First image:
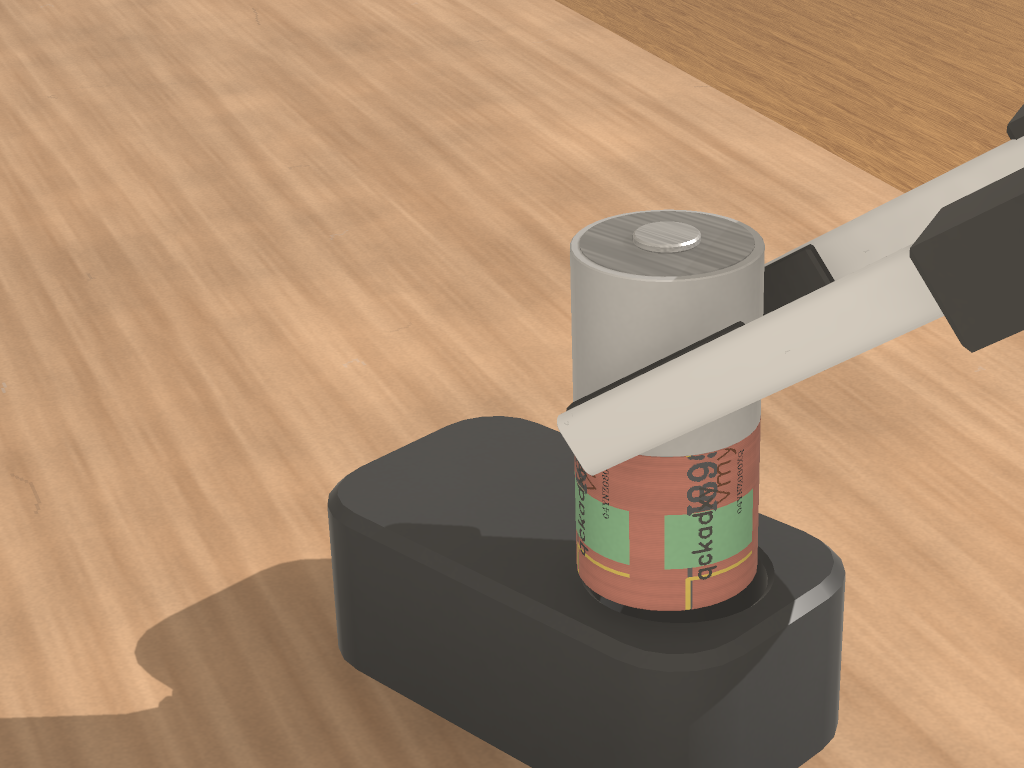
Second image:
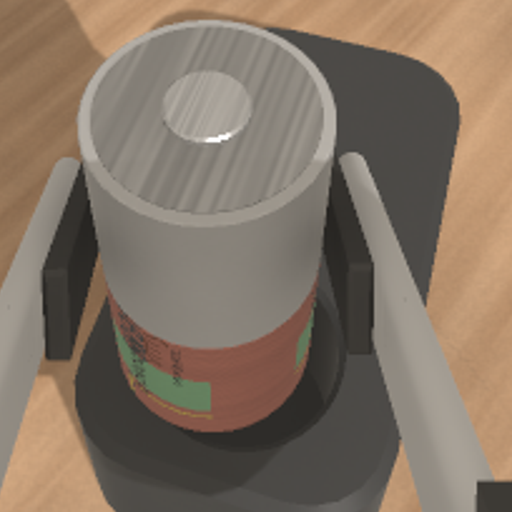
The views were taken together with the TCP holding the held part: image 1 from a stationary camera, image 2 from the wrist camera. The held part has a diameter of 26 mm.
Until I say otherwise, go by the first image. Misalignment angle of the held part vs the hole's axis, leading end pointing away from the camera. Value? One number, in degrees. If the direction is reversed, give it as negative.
0
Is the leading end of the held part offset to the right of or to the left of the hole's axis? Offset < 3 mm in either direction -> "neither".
neither
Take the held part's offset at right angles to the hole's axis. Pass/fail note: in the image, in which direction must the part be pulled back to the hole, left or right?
Right
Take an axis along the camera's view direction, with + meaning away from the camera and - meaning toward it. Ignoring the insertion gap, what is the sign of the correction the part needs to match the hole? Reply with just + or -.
+
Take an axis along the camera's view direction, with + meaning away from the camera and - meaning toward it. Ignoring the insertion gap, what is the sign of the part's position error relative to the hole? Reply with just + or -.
-
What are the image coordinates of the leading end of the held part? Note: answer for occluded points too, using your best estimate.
(666, 565)
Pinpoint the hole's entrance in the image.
(676, 570)
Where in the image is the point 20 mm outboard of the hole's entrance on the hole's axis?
(677, 449)
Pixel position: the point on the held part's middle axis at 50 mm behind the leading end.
(666, 241)
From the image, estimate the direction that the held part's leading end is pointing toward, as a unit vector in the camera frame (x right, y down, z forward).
[0.03, 0.90, 0.43]
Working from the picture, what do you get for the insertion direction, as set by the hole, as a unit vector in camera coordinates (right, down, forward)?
[0.03, 0.90, 0.43]
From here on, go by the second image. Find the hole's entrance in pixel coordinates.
(243, 345)
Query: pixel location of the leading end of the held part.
(214, 336)
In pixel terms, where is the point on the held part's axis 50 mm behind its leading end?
(206, 111)
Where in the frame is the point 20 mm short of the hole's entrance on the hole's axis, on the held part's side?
(244, 275)
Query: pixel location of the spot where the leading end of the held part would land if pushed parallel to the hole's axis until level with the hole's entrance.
(214, 346)
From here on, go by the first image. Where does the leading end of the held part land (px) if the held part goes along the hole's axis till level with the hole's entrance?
(666, 583)
